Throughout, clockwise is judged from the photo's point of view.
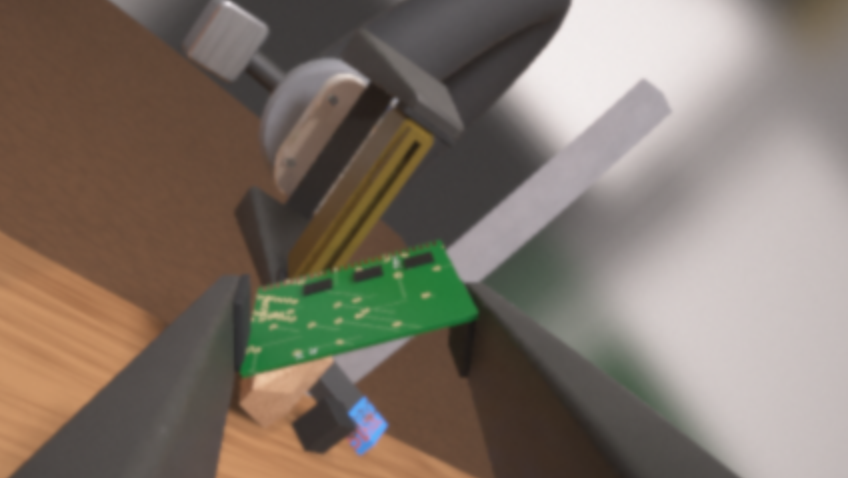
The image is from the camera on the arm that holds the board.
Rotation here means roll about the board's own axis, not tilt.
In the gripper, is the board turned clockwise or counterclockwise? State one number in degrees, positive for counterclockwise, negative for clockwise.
17.4
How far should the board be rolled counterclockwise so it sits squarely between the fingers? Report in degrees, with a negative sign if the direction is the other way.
-17.4
